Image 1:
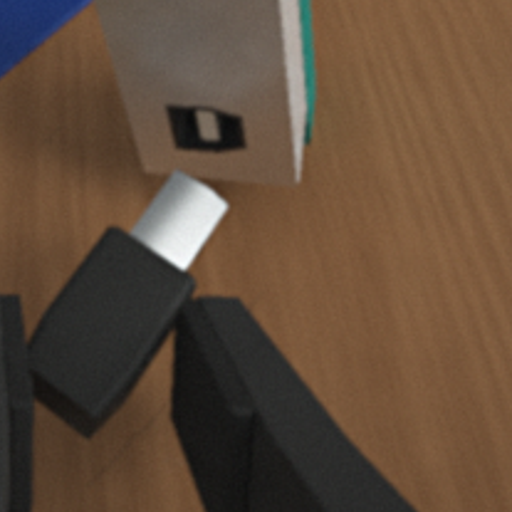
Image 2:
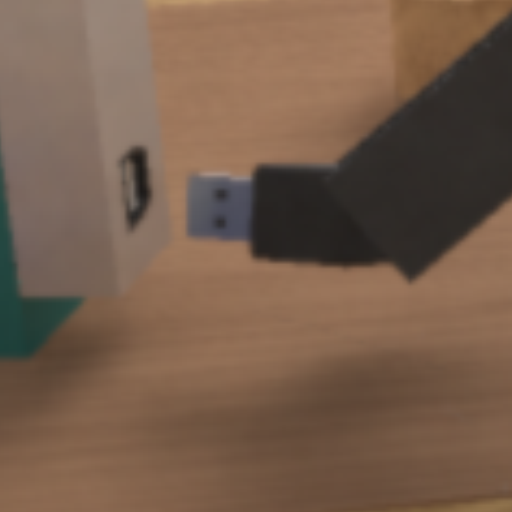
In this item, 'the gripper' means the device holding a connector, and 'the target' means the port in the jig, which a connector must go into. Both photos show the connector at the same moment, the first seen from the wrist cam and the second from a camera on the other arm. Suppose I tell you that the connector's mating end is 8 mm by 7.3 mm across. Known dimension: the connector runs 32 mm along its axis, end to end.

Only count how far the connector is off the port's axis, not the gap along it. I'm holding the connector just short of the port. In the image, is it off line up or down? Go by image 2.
down

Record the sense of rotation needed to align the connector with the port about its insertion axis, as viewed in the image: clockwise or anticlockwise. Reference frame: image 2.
anticlockwise

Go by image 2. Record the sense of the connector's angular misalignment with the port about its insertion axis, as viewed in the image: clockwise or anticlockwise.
clockwise

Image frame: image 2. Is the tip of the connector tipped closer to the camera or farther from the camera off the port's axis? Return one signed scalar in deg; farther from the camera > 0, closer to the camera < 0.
+20

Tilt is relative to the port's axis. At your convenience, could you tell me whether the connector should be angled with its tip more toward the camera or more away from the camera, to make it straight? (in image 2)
Toward

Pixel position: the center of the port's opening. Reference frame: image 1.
[206, 130]

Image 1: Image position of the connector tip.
[197, 198]

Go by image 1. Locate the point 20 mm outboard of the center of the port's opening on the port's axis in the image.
[182, 266]

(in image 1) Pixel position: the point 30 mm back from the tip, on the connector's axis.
[64, 386]

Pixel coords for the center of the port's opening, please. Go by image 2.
[136, 184]

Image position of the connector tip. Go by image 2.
[204, 204]

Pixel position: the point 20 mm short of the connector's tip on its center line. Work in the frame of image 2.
[330, 214]

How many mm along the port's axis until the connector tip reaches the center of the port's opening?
8.8 mm

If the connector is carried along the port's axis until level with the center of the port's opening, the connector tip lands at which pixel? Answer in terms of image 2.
[138, 204]

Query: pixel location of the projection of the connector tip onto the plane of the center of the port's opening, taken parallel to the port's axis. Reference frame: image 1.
[207, 141]
